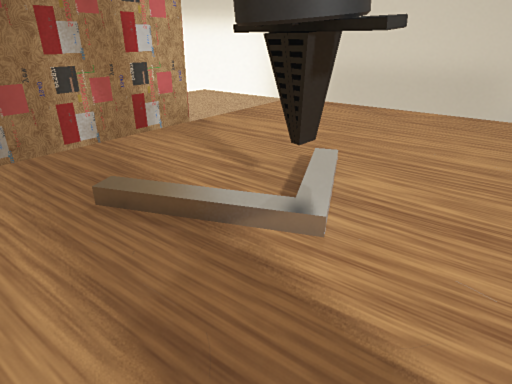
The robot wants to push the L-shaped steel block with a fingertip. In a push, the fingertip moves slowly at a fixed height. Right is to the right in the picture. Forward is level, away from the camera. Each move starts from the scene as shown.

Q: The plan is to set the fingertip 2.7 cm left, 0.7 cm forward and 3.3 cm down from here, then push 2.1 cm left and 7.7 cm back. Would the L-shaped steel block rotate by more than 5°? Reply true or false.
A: false

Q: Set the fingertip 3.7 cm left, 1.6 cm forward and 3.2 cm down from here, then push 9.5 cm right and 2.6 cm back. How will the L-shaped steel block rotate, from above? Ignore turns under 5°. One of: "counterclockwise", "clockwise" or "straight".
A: clockwise

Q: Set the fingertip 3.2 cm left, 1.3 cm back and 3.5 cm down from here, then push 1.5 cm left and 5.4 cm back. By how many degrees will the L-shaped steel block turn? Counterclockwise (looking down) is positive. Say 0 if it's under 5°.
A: 0

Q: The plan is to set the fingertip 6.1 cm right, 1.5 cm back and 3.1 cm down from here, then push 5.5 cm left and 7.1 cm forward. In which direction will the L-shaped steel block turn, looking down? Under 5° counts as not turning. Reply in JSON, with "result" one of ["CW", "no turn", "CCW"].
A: {"result": "CCW"}

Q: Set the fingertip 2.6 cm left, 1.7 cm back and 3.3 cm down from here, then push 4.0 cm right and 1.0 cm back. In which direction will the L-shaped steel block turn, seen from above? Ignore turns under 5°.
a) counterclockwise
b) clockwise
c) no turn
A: c

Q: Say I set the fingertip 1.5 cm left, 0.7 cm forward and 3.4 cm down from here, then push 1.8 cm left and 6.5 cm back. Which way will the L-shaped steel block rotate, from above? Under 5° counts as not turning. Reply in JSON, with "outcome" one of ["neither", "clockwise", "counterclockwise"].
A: {"outcome": "clockwise"}

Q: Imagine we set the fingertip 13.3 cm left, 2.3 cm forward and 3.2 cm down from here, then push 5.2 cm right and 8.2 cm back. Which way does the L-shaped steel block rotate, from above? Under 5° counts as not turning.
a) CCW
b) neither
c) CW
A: a

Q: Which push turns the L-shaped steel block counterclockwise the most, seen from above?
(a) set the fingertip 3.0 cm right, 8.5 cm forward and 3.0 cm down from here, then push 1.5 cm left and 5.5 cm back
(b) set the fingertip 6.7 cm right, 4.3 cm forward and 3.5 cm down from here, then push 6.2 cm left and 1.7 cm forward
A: (b)

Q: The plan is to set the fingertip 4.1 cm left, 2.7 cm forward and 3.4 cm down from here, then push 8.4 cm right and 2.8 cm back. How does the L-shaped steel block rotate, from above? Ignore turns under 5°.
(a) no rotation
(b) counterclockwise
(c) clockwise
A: c

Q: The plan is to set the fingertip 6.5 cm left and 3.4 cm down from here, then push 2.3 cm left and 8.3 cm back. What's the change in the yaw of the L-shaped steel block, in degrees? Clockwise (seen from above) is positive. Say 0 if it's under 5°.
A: -34

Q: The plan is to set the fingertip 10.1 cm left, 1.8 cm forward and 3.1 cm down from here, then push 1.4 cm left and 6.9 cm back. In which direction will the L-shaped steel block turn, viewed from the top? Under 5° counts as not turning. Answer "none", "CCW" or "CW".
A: CCW

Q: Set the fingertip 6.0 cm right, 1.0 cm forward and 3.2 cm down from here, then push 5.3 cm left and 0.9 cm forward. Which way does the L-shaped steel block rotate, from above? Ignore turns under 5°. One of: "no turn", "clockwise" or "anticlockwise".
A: anticlockwise
